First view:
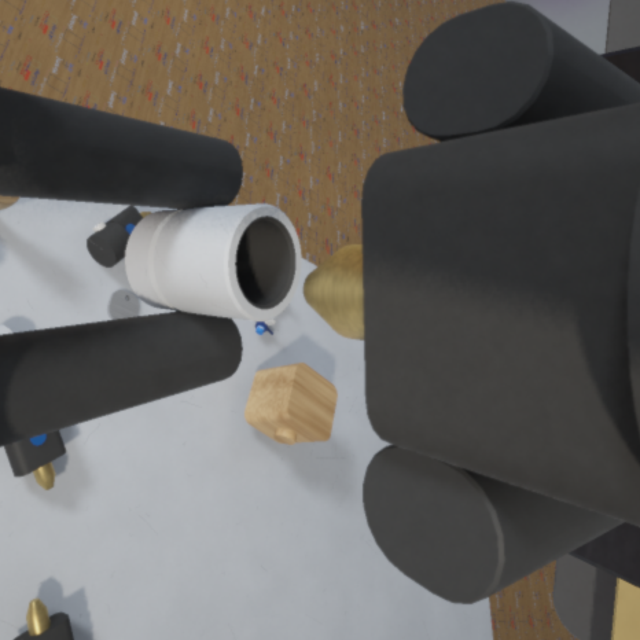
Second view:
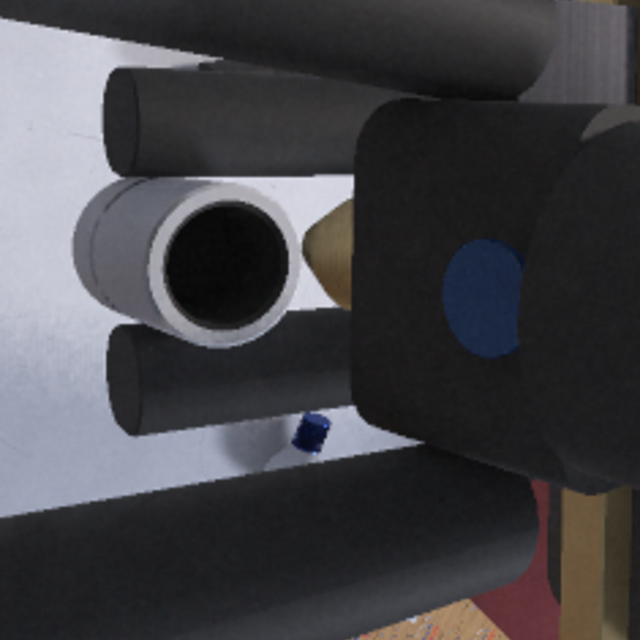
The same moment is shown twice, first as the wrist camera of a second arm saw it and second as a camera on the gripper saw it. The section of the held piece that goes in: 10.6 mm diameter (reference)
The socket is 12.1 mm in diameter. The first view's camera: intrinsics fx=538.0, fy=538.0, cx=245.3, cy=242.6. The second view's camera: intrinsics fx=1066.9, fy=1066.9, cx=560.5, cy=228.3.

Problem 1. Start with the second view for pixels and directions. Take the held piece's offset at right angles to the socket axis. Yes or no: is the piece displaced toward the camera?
No
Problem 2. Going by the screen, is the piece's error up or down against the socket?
The error is up on the screen.
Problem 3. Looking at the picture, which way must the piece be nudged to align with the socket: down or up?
Down
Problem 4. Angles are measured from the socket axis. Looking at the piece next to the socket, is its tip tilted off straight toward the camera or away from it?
Its tip is tilted off toward the camera.
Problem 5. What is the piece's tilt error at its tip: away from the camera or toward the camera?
The tip is off by 10° toward the camera.
